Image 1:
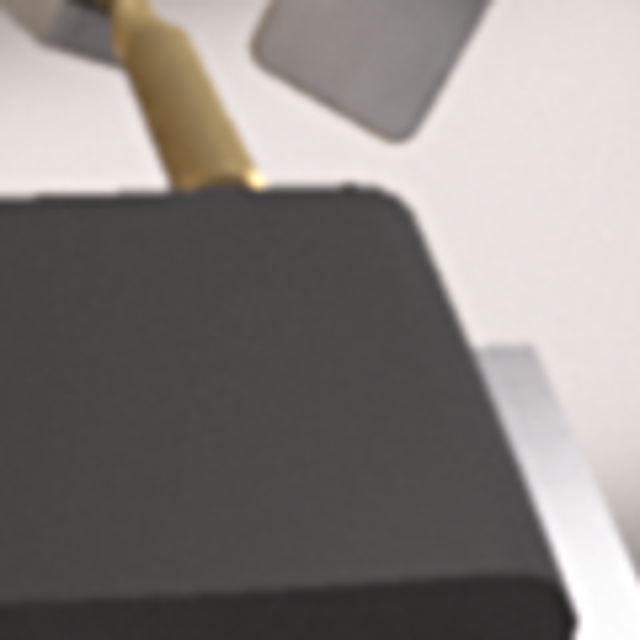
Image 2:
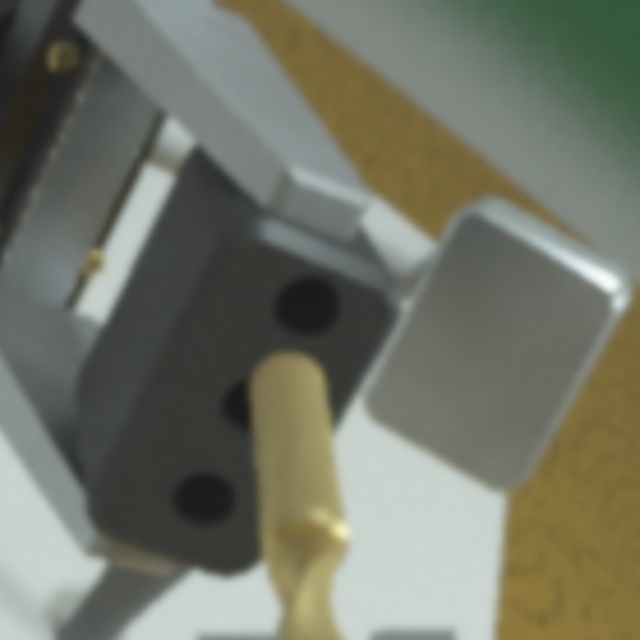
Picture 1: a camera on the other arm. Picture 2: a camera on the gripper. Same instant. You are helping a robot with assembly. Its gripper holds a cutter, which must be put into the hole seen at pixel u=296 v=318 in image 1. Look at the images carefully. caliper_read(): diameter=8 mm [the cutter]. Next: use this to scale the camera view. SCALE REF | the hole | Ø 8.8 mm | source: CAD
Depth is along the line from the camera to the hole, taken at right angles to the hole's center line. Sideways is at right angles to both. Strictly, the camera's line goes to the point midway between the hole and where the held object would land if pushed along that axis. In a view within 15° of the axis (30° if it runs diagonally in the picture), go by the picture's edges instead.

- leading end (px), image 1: [225, 206]
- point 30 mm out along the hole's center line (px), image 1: [234, 113]
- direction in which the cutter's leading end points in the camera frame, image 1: [0.06, 0.40, -0.91]
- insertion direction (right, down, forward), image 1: [0.01, 0.49, -0.87]
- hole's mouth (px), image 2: [307, 308]
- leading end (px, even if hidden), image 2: [287, 383]
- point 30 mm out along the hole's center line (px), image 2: [354, 414]
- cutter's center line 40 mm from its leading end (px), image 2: [310, 584]
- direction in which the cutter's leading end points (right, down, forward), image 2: [0.00, -0.45, 0.89]
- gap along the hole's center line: 26.5 mm
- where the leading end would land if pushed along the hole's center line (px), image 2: [253, 292]
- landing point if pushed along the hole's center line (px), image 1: [276, 397]

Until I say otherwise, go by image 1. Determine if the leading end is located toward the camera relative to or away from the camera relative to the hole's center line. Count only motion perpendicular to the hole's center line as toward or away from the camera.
away

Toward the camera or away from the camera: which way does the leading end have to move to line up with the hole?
toward

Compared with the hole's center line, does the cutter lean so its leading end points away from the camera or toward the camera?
toward

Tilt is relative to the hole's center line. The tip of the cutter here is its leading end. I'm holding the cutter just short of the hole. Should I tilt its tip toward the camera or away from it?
Away from the camera.

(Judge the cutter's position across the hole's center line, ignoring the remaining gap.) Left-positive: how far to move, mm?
-3.0 mm

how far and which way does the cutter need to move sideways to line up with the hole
3.0 mm right

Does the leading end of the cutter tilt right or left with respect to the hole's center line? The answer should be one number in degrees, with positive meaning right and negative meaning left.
4

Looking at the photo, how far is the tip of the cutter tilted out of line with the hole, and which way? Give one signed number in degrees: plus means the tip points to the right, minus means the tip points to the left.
4°

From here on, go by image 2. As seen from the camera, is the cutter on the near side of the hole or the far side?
near

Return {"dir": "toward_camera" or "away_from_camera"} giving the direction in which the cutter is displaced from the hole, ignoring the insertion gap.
{"dir": "toward_camera"}

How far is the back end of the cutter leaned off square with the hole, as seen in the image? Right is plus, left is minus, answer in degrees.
-6°

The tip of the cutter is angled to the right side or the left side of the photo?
It is angled to the right side.
